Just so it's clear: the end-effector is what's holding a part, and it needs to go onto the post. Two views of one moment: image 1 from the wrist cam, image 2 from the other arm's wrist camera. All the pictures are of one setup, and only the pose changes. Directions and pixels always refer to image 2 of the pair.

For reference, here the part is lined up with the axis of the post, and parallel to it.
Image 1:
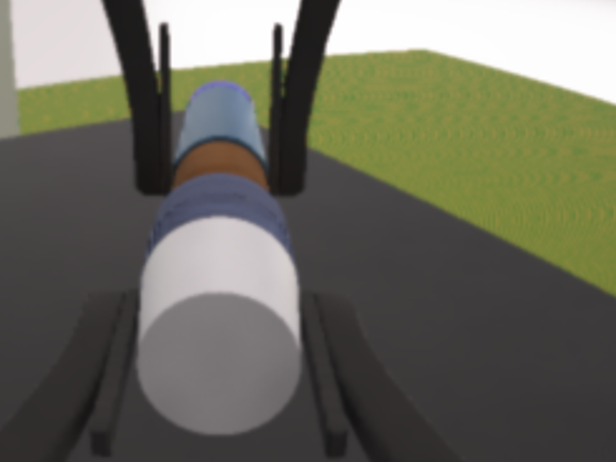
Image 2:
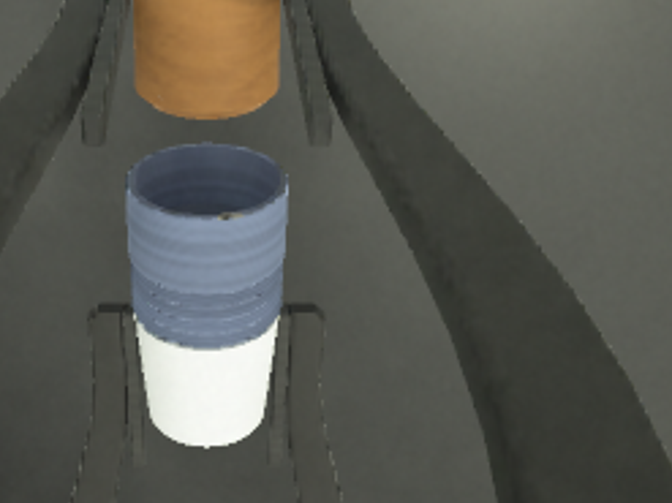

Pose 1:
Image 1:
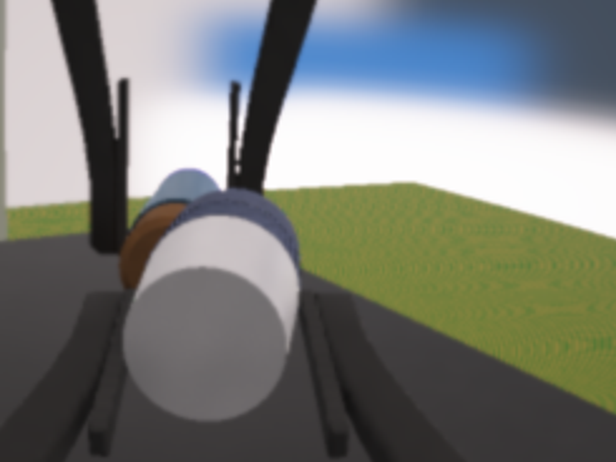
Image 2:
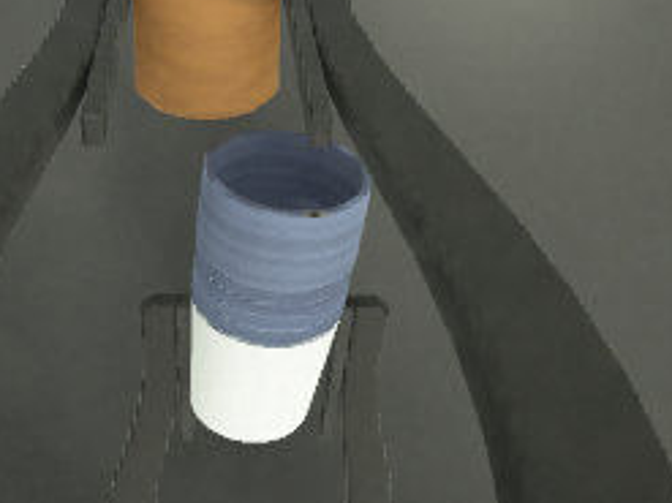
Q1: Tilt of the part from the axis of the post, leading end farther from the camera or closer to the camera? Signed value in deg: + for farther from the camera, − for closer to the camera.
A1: -3
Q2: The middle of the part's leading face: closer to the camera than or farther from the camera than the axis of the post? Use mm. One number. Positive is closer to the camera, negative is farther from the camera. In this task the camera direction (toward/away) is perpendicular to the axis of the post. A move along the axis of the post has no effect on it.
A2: 5.1
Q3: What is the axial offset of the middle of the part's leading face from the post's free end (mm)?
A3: 10.6 mm
